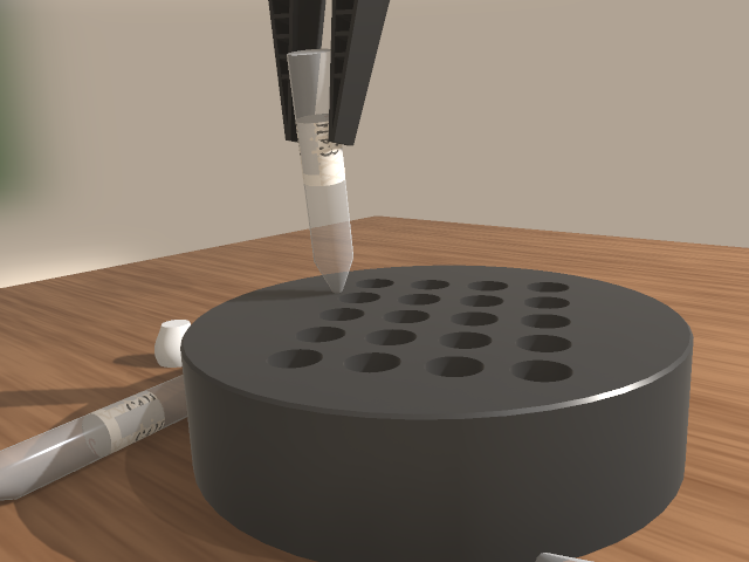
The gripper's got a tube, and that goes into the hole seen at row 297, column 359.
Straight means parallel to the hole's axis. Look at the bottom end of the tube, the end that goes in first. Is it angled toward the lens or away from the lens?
away

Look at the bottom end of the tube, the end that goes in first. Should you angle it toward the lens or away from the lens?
toward

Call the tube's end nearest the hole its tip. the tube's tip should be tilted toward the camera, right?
yes

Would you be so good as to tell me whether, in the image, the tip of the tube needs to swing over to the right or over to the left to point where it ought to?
It needs to swing 3° over to the left.

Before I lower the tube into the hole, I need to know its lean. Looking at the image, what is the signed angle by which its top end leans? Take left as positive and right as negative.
3°

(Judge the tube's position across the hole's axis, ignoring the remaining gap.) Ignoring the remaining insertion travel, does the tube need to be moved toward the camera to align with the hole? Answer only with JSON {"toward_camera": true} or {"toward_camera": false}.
{"toward_camera": true}

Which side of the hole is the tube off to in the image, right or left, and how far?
Left, 9.6 mm

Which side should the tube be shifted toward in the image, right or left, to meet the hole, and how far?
Right, 9.6 mm
